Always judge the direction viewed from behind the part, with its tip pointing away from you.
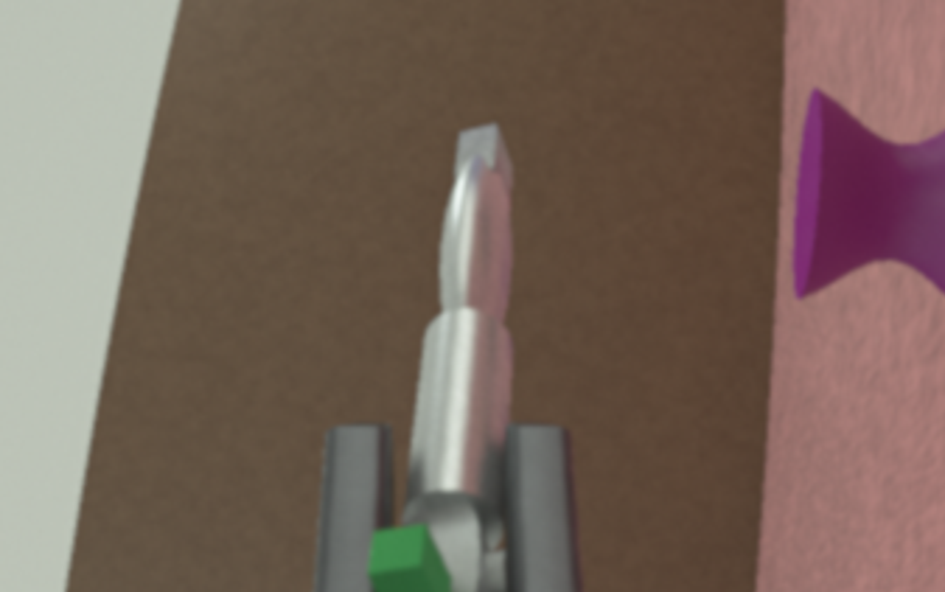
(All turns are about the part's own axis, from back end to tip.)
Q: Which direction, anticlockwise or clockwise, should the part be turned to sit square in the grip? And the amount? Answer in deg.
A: 18 degrees clockwise

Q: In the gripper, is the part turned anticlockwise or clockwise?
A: anticlockwise
